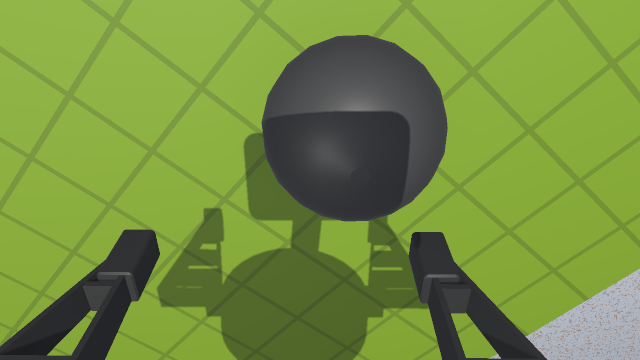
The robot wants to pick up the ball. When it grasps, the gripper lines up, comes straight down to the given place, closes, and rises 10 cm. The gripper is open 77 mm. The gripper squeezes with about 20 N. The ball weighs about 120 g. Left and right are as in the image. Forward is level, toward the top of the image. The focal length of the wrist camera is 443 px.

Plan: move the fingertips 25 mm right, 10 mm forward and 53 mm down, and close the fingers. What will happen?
It's held firmly, and lifts cleanly.

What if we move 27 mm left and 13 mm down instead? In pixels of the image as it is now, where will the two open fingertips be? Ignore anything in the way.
(90, 217) and (322, 219)

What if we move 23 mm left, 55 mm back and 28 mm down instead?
(149, 301) and (331, 303)
